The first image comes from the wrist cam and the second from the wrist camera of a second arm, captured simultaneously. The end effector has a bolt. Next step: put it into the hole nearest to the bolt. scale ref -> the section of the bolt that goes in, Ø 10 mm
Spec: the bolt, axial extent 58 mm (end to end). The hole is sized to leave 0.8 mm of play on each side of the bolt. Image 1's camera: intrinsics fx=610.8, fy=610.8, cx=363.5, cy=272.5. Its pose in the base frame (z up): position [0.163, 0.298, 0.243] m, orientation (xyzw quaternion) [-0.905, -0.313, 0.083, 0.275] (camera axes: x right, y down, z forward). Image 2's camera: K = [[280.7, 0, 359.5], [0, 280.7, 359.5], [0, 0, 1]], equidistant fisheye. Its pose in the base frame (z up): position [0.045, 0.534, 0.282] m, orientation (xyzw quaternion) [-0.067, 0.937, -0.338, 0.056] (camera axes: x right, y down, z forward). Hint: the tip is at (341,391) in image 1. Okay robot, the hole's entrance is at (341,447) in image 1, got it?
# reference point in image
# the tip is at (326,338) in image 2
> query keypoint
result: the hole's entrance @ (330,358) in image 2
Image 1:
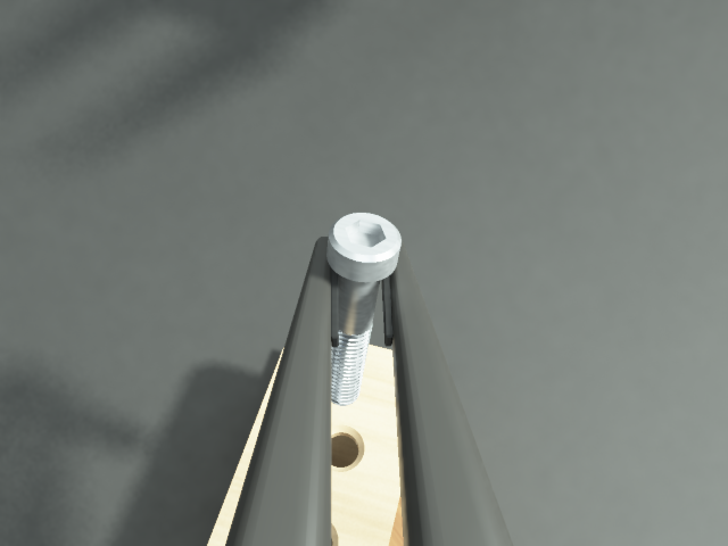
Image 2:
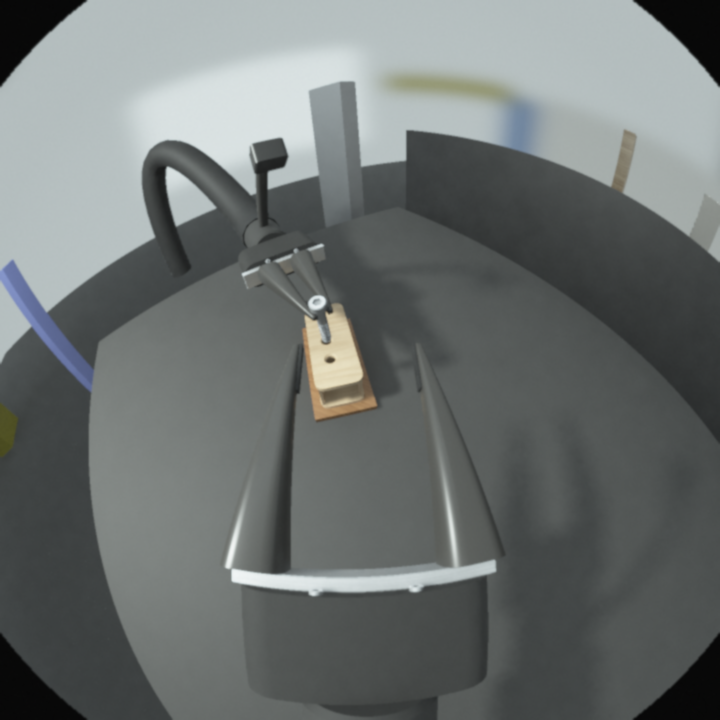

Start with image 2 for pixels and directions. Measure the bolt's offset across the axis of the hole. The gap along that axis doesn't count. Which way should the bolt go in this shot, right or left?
It should go left.
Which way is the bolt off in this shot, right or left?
It's off to the right.
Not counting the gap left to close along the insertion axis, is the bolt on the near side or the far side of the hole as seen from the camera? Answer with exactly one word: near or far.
near
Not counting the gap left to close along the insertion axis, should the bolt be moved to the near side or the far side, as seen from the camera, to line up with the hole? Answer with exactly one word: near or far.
far
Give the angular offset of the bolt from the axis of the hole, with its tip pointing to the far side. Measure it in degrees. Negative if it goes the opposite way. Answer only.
+13
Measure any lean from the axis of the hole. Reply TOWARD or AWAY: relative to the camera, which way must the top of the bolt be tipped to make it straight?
AWAY
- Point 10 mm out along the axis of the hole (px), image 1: (340,437)
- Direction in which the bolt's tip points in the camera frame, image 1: [-0.11, 0.70, 0.70]
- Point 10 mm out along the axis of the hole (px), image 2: (329,352)
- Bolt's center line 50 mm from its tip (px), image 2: (318,308)
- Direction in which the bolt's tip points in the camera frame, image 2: [0.04, 0.46, 0.89]
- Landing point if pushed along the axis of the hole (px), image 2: (331,361)
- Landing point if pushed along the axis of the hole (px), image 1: (342,434)
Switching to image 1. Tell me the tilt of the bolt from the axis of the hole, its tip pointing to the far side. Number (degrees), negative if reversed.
-12
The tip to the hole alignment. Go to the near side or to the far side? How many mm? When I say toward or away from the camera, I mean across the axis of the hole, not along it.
Near side, 4.4 mm
